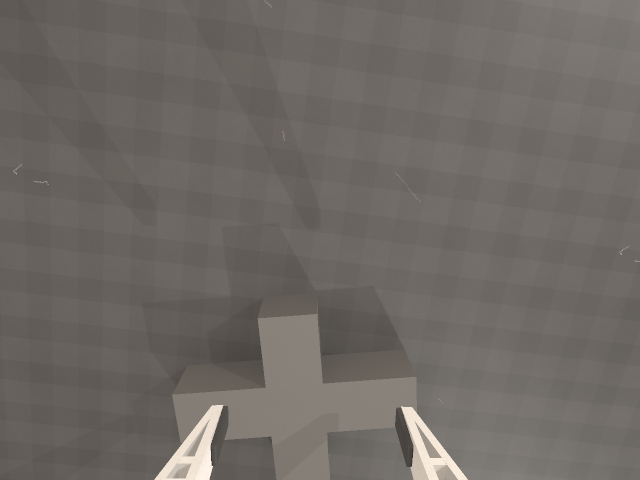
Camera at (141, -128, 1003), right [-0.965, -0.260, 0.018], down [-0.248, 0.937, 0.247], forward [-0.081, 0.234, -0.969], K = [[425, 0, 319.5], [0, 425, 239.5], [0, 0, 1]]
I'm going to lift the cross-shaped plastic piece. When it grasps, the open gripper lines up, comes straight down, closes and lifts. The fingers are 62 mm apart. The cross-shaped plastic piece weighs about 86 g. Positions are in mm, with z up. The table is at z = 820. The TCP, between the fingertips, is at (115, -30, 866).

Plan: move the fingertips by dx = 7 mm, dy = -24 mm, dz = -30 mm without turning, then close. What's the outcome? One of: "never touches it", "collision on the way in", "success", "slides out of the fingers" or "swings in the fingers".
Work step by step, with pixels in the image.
Open fingertips: (236, 318) and (382, 320)
Their height above the table: 17 mm
Way in: clear.
The fingers overlap it by 6 mm from their tips.
Width at the pads: 24 mm
Once gripped, the pads press on it head-on.
Weight: about 86 g
Center of mass: (297, 394), 41 mm horizontally from the middle of where it's gripped
The pads can hold that.
Answer: success
